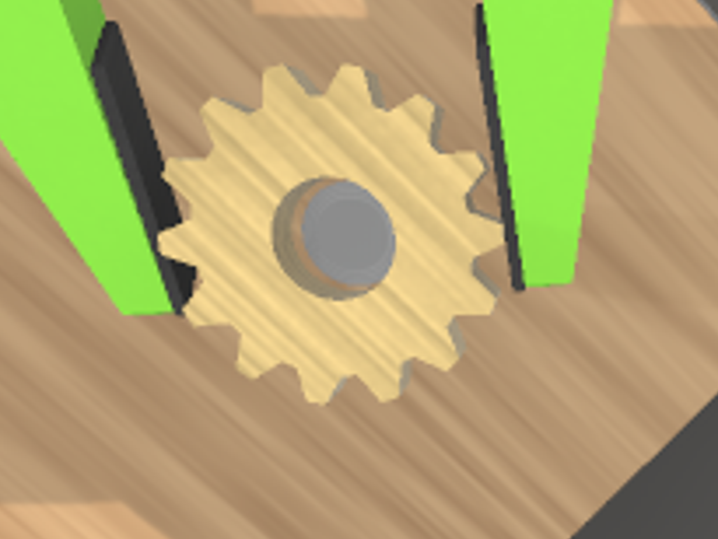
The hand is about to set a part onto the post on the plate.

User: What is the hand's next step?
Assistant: It's lined up and straight, so push it straight on.

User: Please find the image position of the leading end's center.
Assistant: [349, 234]

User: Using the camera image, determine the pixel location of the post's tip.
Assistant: [352, 234]

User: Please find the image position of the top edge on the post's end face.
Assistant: [349, 199]

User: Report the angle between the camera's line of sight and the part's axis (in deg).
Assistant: 8

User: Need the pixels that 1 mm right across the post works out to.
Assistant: 12.6

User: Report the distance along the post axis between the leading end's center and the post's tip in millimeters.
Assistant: Unclear when looking along the axis: about 0 to 10 mm. A side view would help.

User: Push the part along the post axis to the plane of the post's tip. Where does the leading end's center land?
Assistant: [353, 232]
